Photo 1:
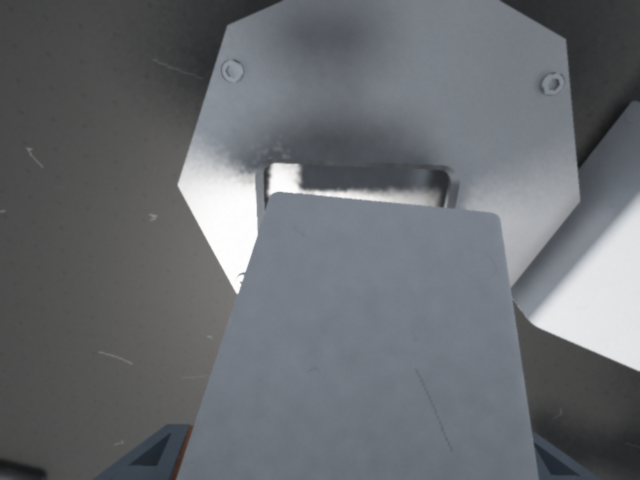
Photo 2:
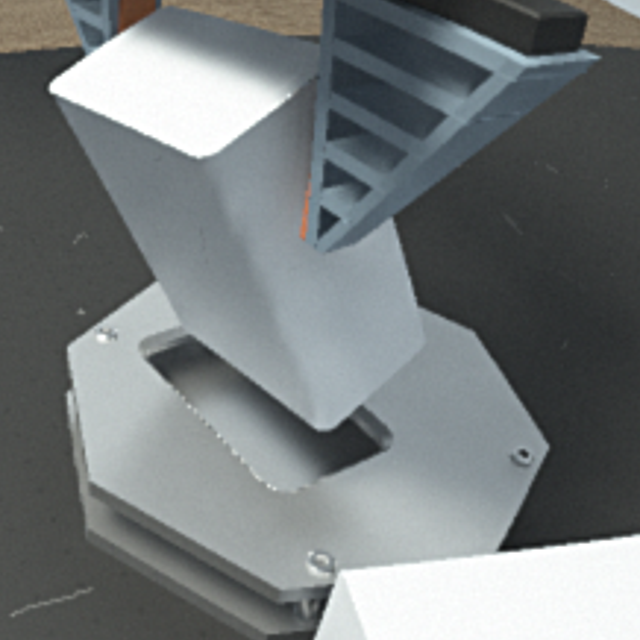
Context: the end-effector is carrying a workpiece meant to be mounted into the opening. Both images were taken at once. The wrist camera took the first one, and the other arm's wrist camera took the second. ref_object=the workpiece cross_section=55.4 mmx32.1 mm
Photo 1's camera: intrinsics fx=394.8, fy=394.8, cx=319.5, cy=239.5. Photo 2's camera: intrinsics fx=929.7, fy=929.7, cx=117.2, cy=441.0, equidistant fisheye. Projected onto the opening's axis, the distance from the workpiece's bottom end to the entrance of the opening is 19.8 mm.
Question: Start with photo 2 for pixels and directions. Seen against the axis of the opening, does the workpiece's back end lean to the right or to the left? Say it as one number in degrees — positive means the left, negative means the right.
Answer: 24
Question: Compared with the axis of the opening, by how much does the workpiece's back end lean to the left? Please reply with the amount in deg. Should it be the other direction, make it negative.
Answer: 24
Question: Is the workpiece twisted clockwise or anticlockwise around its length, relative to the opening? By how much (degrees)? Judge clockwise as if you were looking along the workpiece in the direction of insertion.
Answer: 1° anticlockwise
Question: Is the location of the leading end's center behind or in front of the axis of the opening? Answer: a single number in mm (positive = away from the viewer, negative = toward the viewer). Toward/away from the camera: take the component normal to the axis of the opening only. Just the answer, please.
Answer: -1
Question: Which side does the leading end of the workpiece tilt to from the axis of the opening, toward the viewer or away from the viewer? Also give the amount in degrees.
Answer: 14° away
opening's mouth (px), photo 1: (354, 221)
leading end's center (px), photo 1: (376, 241)
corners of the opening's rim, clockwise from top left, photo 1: (261, 164), (455, 172), (436, 272), (264, 265)
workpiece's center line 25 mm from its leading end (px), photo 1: (367, 327)
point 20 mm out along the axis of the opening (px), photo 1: (358, 251)
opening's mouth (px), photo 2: (262, 390)
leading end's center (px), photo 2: (297, 331)
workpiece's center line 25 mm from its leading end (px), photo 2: (263, 251)
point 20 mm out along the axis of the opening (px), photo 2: (275, 323)
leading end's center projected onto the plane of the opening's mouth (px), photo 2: (283, 397)
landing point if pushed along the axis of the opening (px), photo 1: (368, 213)
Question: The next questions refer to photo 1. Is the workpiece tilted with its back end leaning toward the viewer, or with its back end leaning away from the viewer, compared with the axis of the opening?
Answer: away
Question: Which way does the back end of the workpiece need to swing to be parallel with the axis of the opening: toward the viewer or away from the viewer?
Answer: toward
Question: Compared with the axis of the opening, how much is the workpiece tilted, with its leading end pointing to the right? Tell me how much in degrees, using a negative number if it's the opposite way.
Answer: 14
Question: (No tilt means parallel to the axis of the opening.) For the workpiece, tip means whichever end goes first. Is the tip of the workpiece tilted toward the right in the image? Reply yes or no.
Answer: yes
